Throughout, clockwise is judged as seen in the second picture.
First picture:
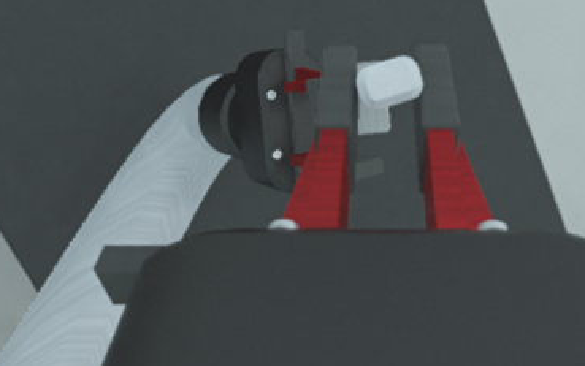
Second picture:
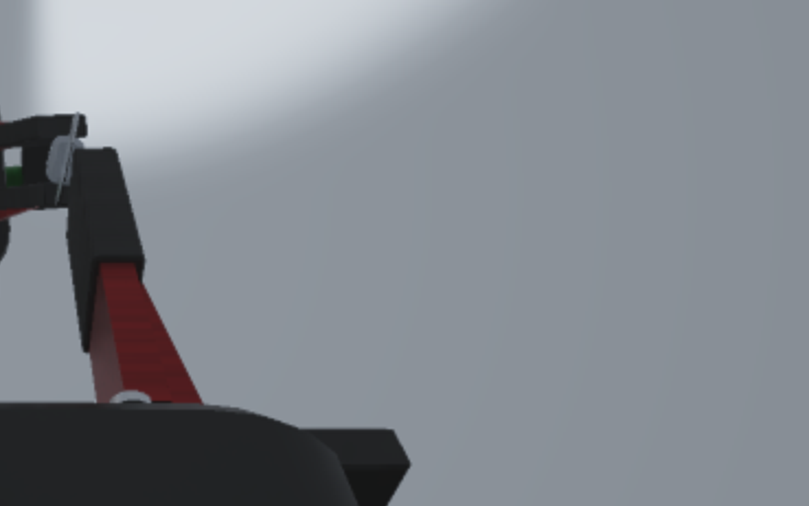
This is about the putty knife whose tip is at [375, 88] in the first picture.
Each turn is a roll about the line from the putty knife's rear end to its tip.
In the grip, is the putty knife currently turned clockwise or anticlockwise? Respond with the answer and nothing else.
clockwise
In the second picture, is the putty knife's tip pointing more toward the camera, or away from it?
toward
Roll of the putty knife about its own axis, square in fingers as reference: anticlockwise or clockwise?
clockwise
